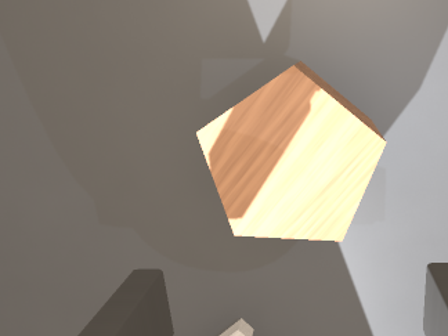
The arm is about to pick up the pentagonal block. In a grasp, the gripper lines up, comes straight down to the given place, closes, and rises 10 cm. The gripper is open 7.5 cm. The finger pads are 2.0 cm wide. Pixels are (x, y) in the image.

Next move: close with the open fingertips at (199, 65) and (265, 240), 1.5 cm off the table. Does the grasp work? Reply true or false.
true
